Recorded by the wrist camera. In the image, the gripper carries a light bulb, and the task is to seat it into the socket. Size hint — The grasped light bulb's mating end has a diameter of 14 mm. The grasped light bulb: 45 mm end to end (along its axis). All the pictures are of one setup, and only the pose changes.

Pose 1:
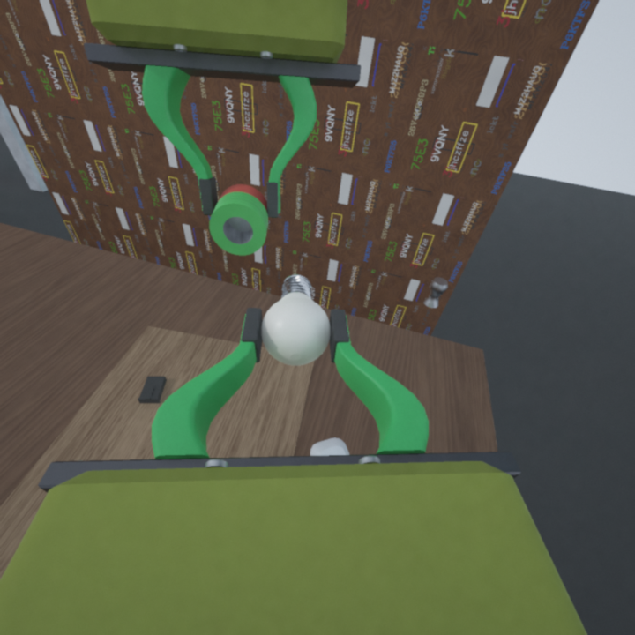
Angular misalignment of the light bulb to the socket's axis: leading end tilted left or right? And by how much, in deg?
0.0°
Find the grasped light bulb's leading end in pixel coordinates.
(296, 285)

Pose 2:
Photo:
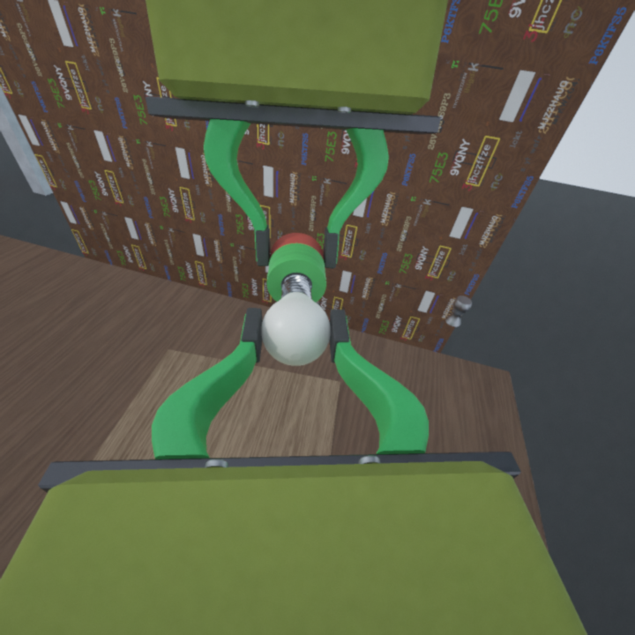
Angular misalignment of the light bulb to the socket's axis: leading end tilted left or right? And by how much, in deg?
0.0°
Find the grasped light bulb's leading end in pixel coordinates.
(296, 285)

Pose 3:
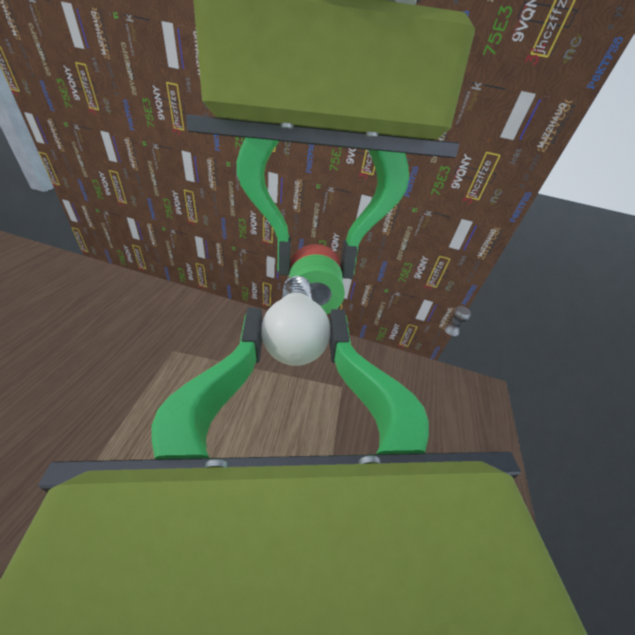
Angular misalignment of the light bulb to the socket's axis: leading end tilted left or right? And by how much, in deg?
right, 0.4°
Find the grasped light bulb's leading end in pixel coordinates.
(297, 287)

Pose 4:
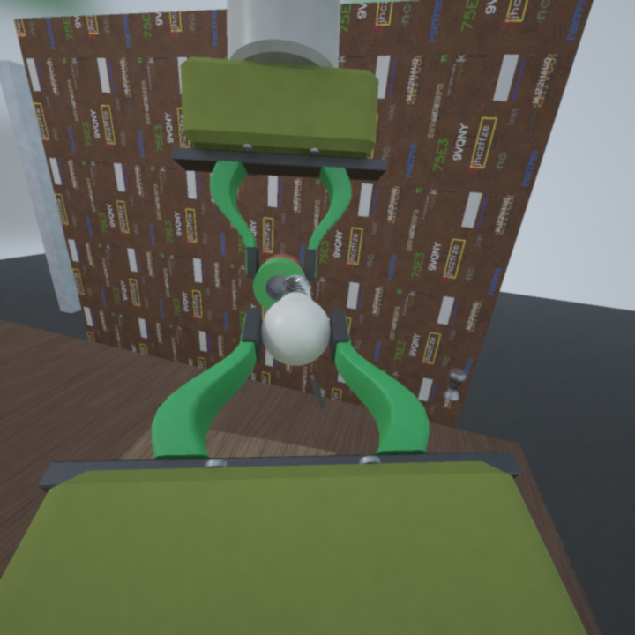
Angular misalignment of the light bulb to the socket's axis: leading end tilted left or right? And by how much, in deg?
left, 0.1°
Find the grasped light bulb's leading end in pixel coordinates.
(296, 285)

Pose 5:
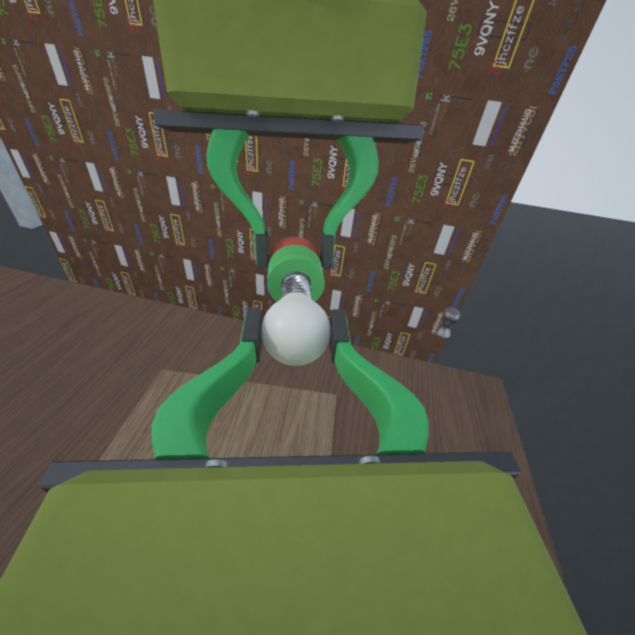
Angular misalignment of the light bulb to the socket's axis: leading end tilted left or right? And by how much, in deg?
right, 2.9°
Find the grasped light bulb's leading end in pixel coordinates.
(296, 285)
